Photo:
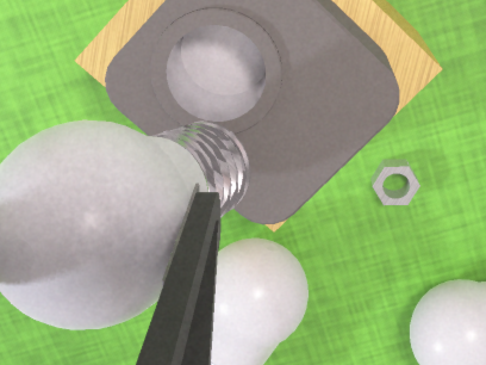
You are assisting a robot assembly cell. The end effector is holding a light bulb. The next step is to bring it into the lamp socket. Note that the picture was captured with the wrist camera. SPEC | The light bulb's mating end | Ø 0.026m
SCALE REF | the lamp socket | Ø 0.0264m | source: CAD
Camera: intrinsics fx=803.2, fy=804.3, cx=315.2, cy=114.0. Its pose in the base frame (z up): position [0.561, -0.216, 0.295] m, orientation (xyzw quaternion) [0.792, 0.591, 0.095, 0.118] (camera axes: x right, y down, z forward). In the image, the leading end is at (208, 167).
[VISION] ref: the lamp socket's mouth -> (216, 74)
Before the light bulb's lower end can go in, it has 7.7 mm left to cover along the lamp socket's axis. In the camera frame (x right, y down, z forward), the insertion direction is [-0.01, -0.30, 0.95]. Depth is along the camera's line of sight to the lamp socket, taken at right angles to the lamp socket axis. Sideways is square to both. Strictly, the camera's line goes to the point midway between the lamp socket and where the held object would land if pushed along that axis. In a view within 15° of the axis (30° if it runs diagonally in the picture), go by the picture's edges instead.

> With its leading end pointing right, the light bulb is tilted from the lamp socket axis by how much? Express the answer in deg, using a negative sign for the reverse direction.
22
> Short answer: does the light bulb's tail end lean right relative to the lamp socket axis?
no
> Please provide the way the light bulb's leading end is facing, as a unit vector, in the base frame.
[0.23, 0.29, -0.93]
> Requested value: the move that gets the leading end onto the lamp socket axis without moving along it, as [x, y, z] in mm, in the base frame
[-22.0, 8.6, 0.0]
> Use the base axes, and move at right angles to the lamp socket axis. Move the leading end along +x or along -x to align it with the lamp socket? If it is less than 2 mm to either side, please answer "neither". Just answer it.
-x
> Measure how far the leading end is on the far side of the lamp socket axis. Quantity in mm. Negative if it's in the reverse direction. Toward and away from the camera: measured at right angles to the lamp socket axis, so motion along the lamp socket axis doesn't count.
22.7
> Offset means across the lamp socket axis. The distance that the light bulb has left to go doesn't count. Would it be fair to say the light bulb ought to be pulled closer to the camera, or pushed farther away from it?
pulled
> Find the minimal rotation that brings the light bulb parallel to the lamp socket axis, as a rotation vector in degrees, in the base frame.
[-17, 13, 0]
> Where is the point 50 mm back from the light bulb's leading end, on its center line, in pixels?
(98, 218)
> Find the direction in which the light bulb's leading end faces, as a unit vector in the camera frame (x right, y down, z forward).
[0.33, -0.15, 0.93]
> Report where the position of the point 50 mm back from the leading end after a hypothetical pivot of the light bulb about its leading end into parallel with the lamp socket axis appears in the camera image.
(180, 256)
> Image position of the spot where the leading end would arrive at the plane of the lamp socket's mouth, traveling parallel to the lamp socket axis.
(212, 157)
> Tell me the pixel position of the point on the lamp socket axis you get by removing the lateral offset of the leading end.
(212, 81)
